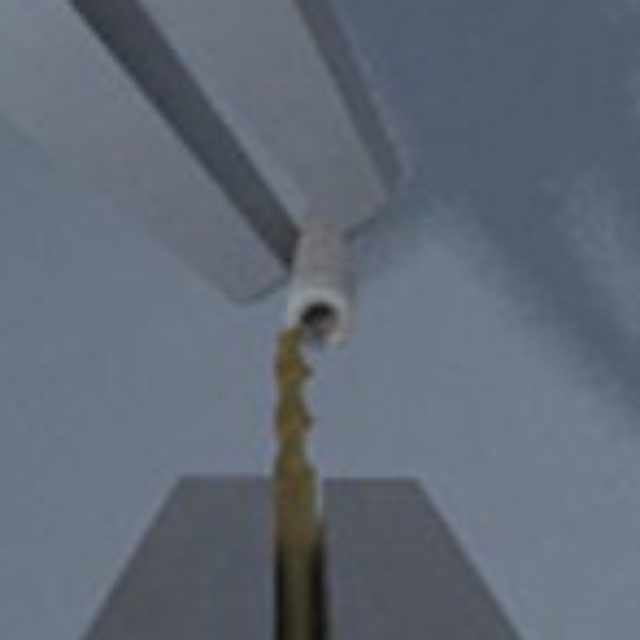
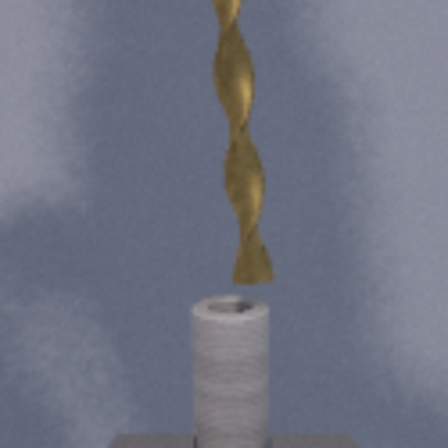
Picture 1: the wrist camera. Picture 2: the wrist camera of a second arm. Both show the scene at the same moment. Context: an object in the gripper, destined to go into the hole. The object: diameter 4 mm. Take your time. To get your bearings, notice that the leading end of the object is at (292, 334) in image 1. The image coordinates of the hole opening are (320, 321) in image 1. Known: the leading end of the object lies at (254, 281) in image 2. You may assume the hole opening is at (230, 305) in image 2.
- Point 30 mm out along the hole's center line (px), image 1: (300, 478)
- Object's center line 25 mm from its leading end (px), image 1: (295, 458)
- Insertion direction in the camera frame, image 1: [0.10, -0.37, 0.92]
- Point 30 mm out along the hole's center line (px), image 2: (227, 1)
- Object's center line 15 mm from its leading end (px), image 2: (239, 130)
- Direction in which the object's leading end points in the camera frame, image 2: [0.10, 0.98, 0.16]
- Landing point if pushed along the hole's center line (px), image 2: (254, 310)
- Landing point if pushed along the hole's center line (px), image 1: (294, 321)

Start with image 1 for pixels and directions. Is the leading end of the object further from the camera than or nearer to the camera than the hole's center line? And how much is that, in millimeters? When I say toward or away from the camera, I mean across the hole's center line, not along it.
0.5 mm further

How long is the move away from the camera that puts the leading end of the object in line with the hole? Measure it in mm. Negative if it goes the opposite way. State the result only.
-0.5

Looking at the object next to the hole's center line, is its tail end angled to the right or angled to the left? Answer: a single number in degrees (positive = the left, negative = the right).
-5

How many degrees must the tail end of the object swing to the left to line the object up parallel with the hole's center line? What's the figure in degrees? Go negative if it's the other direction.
5

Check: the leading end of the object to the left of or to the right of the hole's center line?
Left

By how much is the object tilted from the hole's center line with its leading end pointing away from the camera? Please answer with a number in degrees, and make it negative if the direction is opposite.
3

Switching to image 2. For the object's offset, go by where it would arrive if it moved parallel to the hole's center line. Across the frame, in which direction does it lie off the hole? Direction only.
right
